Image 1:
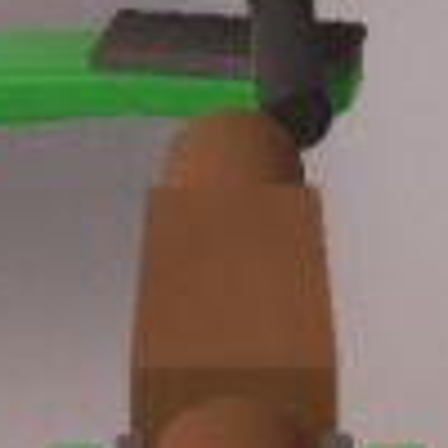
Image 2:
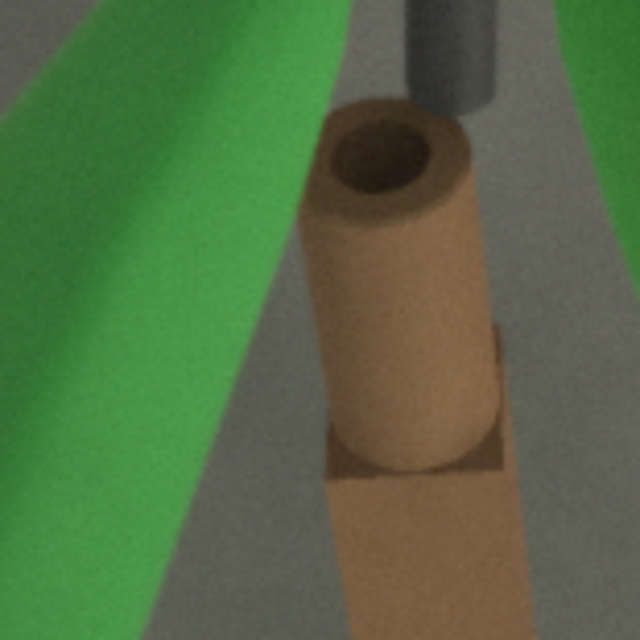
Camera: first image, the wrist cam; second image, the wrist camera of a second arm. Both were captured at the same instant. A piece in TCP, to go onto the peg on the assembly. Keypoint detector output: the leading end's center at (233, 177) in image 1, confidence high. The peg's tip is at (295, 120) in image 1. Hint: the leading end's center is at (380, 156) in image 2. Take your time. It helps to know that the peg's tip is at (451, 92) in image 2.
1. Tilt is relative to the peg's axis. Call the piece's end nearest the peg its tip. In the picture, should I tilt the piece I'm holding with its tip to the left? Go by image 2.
No

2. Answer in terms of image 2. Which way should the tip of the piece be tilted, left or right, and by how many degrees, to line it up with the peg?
Right, 5 degrees

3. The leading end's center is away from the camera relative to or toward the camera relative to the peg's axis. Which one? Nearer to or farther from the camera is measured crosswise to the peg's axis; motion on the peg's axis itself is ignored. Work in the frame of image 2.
Toward

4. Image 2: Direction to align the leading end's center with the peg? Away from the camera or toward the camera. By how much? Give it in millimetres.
Away, 4.4 mm

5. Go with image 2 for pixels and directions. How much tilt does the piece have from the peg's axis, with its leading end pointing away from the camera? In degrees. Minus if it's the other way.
1

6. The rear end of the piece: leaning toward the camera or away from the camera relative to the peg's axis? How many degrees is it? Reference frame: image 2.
Toward, 1°

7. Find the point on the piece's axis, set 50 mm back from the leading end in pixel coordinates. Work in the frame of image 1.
(234, 430)

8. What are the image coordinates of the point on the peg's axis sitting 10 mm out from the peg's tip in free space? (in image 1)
(302, 171)

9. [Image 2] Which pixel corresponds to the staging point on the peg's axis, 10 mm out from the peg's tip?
(451, 213)

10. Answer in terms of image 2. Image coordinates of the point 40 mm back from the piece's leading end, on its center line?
(443, 602)

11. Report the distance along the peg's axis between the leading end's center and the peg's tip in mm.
0.6 mm

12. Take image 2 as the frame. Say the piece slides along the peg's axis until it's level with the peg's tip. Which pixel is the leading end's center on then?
(380, 149)

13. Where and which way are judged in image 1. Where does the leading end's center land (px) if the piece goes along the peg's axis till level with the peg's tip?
(233, 174)
